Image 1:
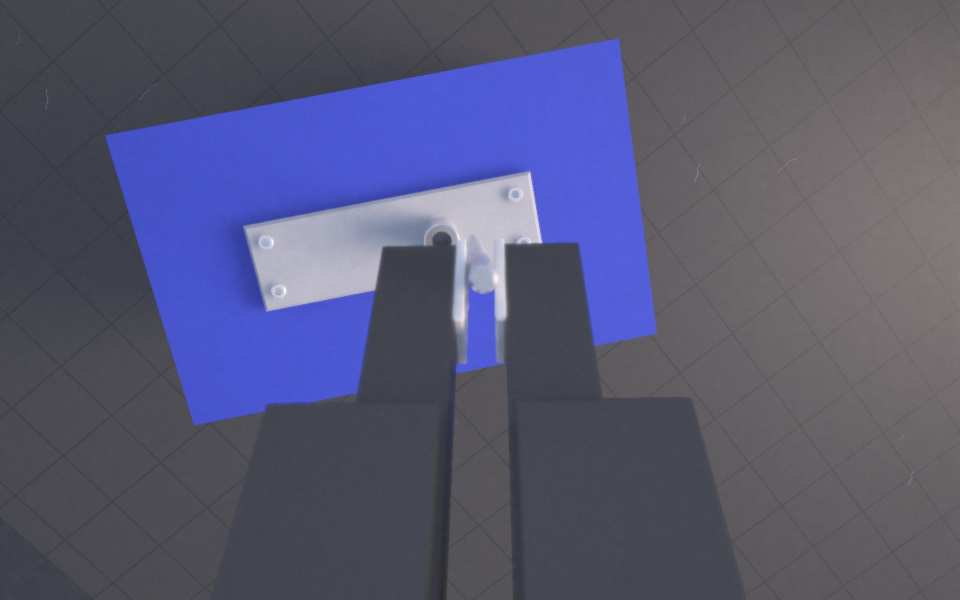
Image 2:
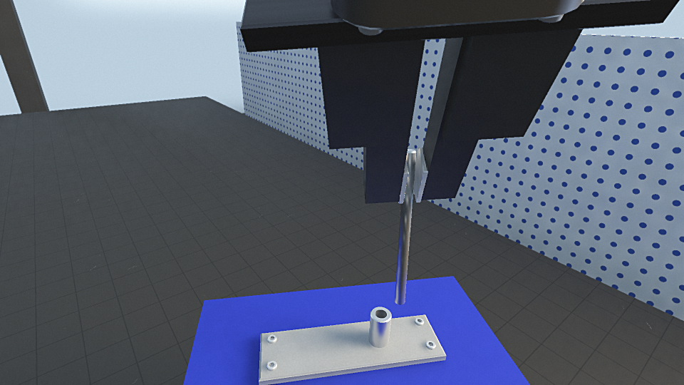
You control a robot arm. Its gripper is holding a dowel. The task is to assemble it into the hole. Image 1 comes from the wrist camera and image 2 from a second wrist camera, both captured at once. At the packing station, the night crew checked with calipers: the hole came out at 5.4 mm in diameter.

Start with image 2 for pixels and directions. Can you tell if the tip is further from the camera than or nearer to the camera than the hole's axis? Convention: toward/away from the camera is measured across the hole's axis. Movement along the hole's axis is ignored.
further

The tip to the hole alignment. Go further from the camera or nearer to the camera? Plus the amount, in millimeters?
1.8 mm nearer

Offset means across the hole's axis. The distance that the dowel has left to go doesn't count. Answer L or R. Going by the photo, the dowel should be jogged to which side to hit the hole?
L

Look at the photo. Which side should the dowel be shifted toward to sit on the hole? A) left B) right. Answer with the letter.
A

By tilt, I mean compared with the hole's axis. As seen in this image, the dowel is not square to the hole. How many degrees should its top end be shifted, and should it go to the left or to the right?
2 degrees, to the right

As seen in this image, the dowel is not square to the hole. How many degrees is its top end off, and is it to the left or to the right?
2 degrees, to the left

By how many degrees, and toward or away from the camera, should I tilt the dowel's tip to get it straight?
3 degrees, away from the camera.
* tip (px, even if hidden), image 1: [472, 243]
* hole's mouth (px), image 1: [441, 241]
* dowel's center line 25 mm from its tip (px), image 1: [475, 252]
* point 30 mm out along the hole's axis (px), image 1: [443, 260]
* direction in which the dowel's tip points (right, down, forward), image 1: [-0.04, -0.16, 0.99]
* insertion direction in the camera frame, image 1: [-0.06, -0.22, 0.97]
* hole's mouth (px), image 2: [381, 313]
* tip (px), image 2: [399, 302]
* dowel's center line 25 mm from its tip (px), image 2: [403, 254]
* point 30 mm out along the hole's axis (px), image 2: [386, 259]
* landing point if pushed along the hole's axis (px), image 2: [398, 313]
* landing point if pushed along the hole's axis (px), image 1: [471, 239]
